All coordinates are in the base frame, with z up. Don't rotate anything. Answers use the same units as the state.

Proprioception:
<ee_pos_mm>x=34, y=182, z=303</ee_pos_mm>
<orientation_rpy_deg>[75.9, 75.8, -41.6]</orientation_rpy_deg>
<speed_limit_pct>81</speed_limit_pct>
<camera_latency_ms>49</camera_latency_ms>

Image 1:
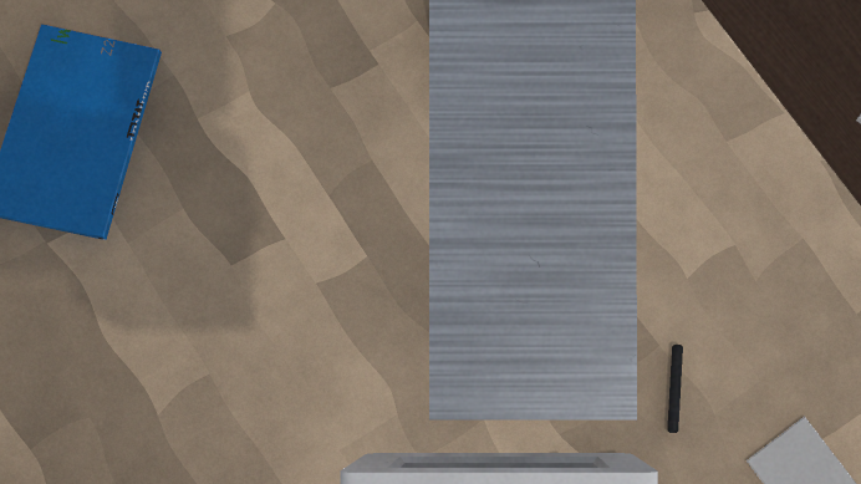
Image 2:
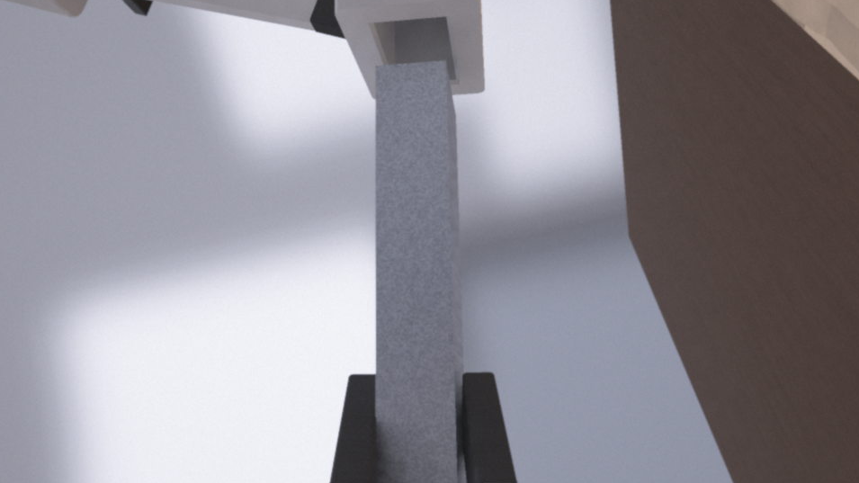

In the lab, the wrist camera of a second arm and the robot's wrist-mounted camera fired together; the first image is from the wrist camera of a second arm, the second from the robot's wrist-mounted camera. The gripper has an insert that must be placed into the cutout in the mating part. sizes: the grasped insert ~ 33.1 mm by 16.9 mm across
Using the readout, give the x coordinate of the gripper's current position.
34 mm

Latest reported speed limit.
81%

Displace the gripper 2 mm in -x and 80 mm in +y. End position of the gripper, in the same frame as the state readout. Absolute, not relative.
x=32, y=262, z=303
